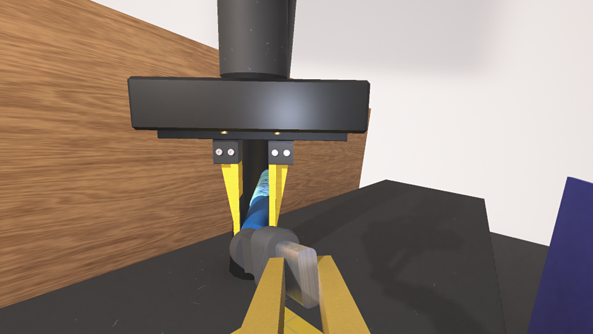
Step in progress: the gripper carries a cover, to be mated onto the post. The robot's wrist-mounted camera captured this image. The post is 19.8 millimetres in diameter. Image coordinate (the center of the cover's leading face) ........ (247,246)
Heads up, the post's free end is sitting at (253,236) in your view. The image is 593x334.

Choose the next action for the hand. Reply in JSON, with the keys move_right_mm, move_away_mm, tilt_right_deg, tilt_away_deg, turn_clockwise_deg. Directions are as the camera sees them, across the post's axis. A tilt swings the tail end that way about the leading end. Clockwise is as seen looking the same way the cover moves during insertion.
{"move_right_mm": 1.7, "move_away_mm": 1.5, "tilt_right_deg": -20, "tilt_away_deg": 28, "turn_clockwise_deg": 0}
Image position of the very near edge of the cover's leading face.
(250,227)
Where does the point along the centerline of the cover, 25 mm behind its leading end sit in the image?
(261,253)
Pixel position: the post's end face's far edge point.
(249,249)
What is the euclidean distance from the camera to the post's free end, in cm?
20.2 cm
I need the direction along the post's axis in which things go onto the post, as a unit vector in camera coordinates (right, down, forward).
[-0.01, -0.25, 0.97]
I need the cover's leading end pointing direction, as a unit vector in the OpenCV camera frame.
[-0.46, 0.10, 0.88]
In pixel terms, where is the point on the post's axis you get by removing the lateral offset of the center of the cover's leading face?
(249,249)
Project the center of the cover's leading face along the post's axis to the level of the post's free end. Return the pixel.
(251,234)
